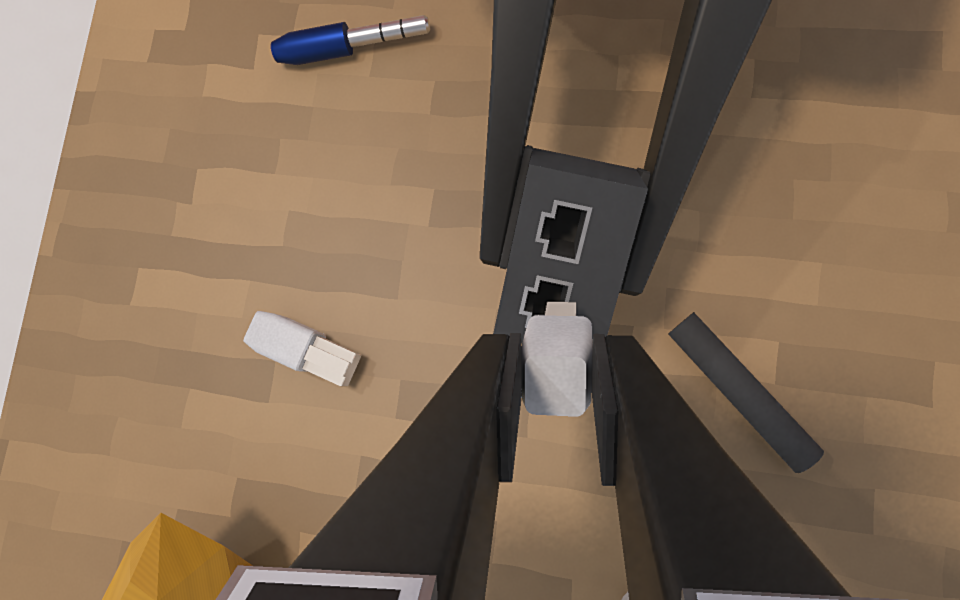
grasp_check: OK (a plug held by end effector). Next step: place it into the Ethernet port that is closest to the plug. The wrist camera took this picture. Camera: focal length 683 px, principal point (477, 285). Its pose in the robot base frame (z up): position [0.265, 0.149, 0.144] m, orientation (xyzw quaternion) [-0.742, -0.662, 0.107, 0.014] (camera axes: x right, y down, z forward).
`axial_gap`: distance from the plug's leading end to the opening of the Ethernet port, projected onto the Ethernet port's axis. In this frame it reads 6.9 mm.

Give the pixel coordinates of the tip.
(561, 325)
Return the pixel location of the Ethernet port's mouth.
(548, 305)
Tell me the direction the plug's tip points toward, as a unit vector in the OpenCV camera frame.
[0.15, -0.24, 0.96]
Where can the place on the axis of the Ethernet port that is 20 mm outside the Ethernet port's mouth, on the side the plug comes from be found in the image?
(547, 338)
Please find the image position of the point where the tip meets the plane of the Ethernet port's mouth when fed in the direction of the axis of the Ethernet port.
(561, 314)
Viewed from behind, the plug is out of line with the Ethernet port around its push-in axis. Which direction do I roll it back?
Clockwise
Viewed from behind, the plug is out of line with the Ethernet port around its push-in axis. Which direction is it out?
Counterclockwise
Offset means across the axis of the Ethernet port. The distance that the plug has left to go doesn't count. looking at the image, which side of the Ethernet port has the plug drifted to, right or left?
right
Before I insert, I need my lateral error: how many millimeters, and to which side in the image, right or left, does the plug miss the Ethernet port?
3.1 mm, right
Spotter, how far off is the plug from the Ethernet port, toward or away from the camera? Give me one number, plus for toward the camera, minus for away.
-2.3 mm
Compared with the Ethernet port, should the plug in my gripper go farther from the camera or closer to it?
It should go closer to the camera.
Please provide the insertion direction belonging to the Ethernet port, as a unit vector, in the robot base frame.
[-0.48, 0.04, -0.88]
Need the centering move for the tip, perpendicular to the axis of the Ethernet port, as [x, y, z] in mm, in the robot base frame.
[-2.4, -2.8, 1.2]
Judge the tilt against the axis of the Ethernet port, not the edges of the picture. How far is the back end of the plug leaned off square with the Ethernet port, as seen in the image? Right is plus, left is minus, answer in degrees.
-2°
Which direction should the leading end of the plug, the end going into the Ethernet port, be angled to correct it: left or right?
left
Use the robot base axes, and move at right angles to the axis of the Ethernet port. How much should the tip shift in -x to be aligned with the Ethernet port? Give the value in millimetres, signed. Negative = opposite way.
2.4
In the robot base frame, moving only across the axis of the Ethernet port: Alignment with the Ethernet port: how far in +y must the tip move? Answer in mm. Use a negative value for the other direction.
-2.8
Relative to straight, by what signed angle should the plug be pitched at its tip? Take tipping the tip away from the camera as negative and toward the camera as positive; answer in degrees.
+5°
